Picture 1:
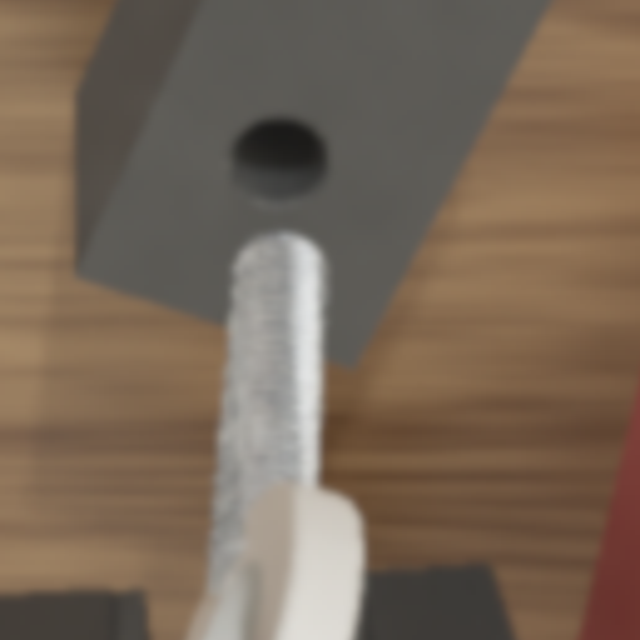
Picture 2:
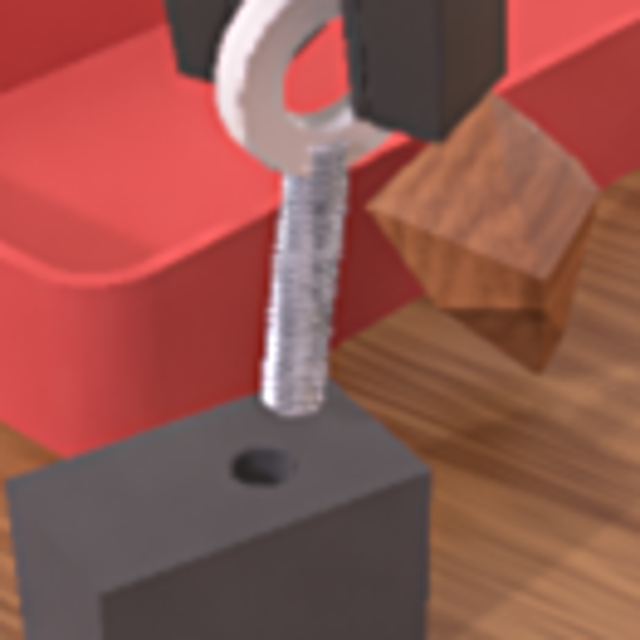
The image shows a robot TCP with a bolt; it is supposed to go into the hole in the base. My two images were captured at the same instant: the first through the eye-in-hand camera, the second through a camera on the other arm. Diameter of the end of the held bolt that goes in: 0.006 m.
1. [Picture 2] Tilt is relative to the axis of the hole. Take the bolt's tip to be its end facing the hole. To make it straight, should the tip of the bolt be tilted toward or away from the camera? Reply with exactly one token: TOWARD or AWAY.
TOWARD
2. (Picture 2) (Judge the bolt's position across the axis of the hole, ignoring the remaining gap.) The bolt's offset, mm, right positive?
3.0 mm
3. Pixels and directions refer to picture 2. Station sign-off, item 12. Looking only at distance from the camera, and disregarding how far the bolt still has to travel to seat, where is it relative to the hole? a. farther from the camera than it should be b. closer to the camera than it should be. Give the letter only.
a
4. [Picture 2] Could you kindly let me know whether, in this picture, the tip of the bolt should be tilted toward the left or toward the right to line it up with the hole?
The tip should be tilted toward the right.
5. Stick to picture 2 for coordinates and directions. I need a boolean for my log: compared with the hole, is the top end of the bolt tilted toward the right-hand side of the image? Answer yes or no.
yes
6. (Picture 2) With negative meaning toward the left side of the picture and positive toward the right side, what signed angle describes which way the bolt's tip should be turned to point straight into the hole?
+6°
